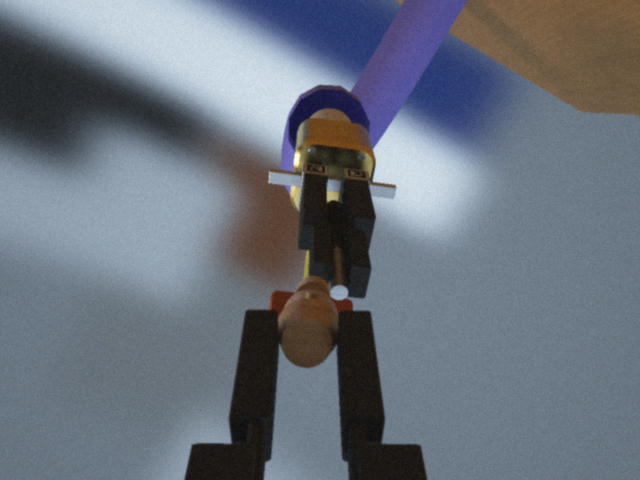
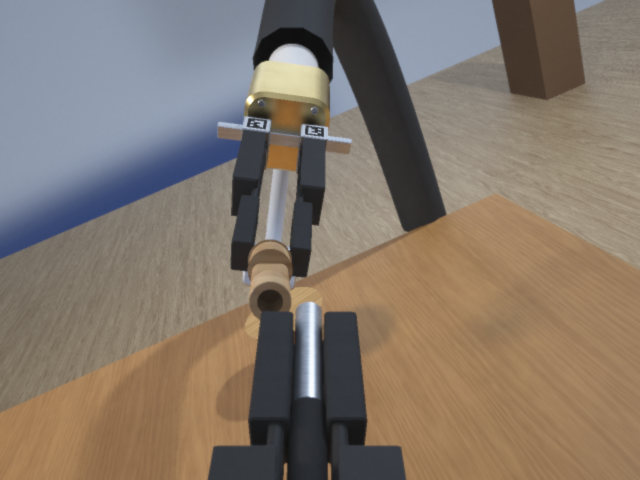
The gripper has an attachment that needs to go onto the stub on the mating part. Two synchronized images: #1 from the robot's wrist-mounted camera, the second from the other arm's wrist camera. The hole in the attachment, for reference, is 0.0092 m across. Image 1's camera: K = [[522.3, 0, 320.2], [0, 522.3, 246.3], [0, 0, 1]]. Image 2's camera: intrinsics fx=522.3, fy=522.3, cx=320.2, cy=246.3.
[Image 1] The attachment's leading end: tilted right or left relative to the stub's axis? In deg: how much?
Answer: 0°

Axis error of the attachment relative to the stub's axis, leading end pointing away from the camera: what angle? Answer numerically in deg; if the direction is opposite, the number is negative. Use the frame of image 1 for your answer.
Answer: +24

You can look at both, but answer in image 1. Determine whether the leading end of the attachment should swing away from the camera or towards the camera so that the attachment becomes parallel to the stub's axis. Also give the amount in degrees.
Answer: towards, 24°

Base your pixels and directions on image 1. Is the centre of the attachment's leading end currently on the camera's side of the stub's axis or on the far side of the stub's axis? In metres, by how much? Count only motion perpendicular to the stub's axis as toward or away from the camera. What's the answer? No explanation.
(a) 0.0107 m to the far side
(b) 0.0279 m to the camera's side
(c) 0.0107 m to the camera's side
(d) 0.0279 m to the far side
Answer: c

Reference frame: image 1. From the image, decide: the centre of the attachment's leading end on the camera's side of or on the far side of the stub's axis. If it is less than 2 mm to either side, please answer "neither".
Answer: camera's side
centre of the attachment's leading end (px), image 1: [313, 292]
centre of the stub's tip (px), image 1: [339, 292]
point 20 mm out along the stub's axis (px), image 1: [341, 318]
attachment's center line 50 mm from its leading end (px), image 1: [309, 318]
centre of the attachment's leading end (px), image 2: [270, 302]
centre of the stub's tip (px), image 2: [308, 312]
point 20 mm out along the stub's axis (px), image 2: [309, 273]
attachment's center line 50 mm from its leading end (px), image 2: [270, 268]
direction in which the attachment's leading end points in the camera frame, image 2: [0.09, 0.19, -0.98]
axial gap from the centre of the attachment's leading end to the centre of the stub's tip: 0.0146 m
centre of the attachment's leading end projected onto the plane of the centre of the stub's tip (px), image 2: [267, 331]
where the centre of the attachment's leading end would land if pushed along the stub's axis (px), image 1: [313, 274]
